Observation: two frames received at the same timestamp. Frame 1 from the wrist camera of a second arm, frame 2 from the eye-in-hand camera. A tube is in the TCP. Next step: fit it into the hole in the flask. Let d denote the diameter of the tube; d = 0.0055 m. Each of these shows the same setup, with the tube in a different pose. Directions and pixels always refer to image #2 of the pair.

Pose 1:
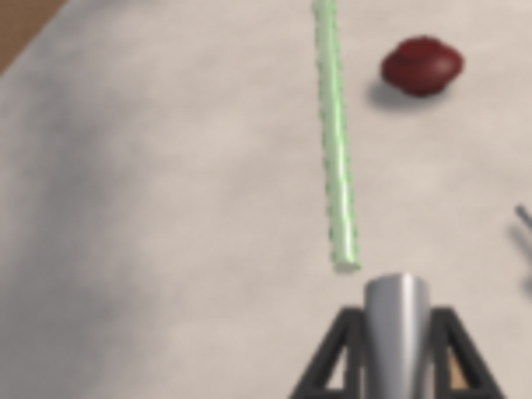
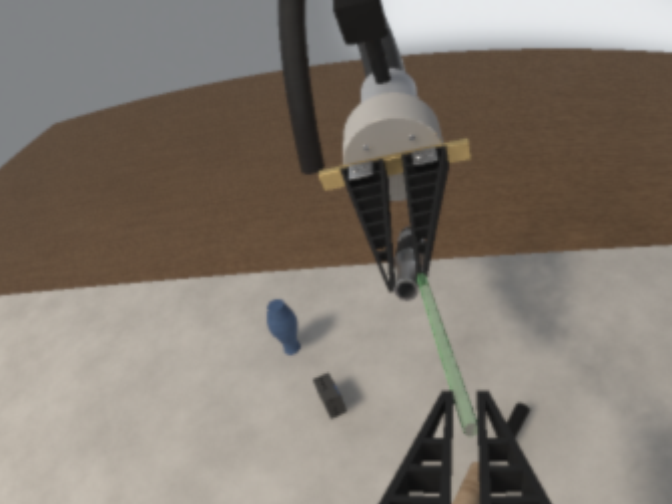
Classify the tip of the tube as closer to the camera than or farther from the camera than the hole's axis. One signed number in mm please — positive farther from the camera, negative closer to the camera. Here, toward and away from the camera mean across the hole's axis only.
-8.1
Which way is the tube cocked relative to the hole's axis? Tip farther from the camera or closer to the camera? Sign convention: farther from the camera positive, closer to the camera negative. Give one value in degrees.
-1

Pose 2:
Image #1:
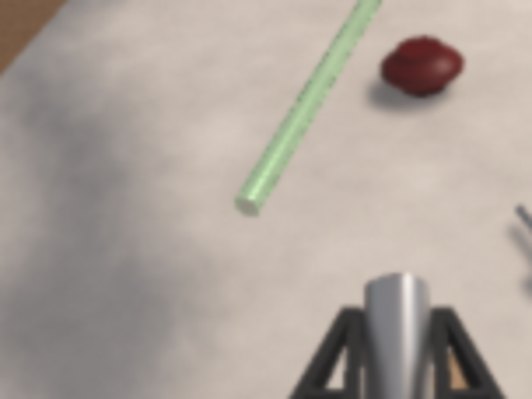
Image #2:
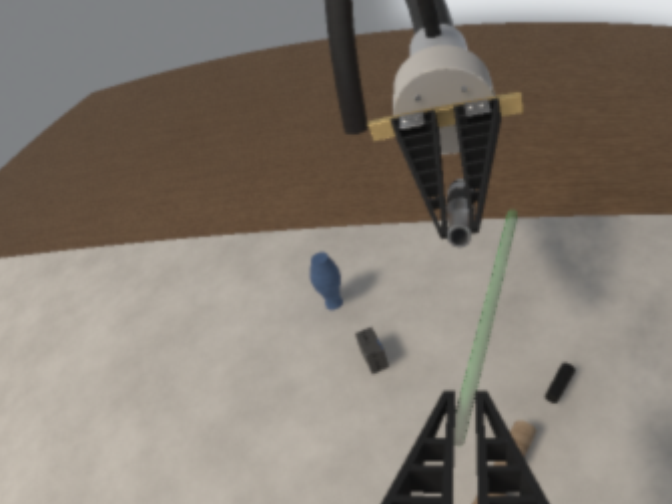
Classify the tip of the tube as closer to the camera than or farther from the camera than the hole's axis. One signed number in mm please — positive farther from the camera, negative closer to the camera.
-12.1
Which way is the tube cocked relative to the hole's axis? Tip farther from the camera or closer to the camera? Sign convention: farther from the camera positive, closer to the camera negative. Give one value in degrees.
-16

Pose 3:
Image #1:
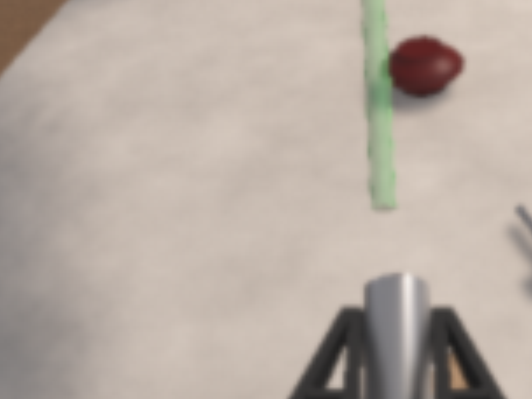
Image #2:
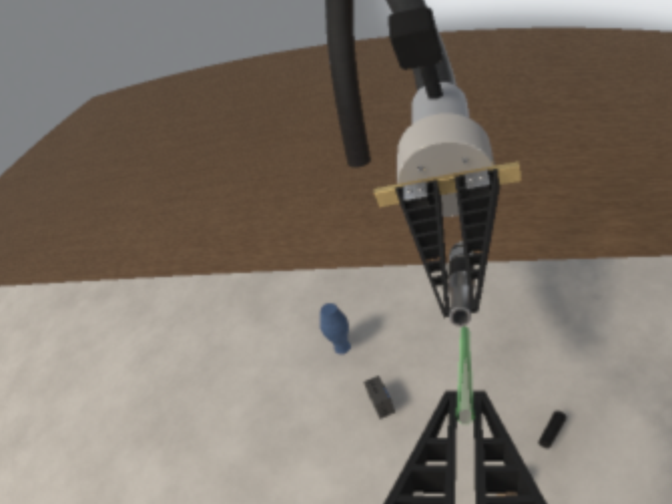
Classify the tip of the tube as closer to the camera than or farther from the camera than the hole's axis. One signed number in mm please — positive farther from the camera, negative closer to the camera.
-0.8
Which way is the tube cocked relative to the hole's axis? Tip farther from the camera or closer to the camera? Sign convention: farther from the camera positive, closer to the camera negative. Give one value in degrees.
17

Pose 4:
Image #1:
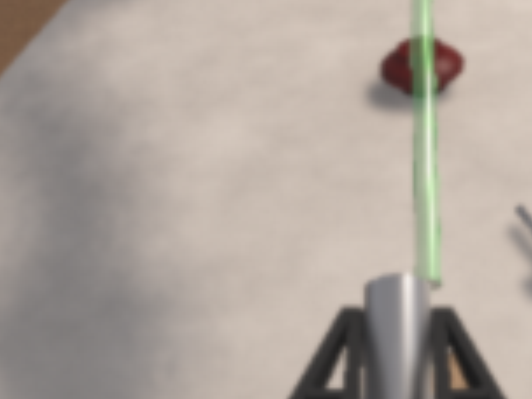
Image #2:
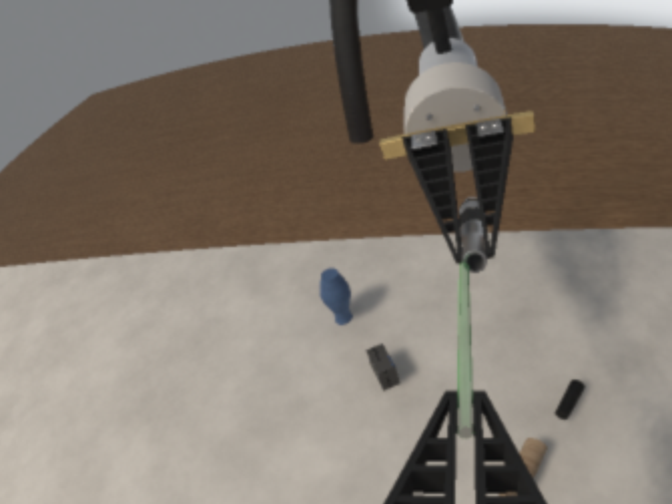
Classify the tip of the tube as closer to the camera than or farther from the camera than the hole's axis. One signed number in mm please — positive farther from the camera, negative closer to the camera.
2.2
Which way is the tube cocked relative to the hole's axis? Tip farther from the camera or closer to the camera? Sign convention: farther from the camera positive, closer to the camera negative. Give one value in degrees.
-2

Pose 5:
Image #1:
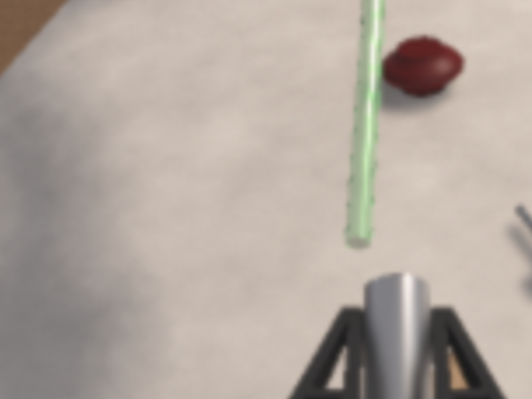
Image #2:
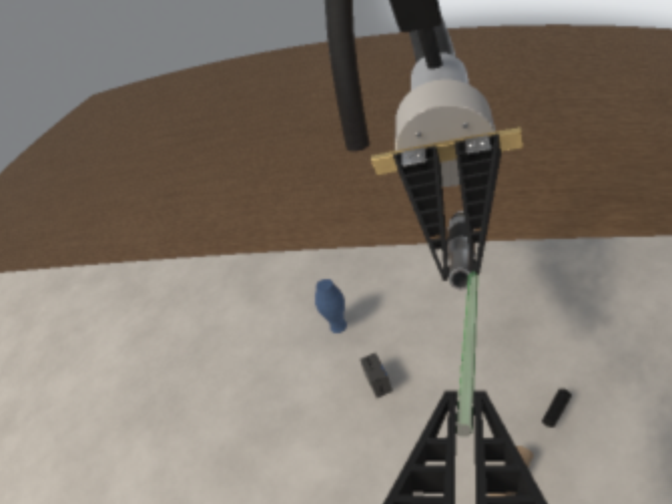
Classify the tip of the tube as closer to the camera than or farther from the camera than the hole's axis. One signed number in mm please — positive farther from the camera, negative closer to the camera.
-5.0
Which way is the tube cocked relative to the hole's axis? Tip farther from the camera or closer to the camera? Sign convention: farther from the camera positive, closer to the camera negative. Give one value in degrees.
1

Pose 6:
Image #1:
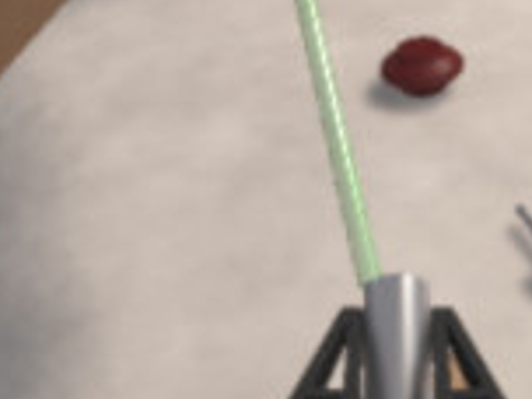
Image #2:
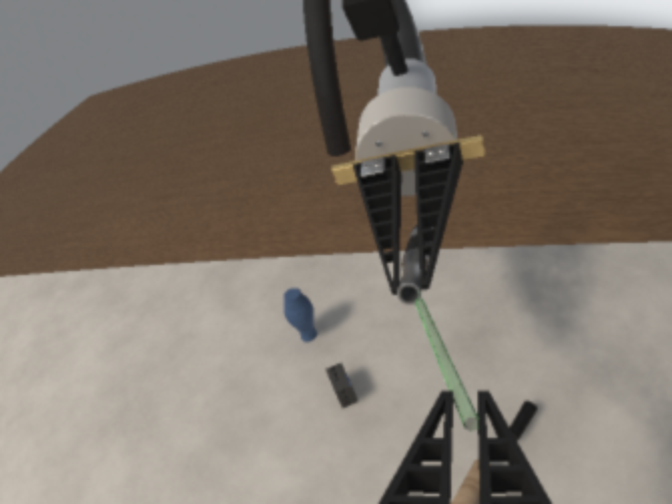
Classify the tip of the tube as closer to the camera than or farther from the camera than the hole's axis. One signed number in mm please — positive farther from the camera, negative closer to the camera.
2.2
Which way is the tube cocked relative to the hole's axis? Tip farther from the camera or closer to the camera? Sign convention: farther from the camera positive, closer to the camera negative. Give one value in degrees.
11
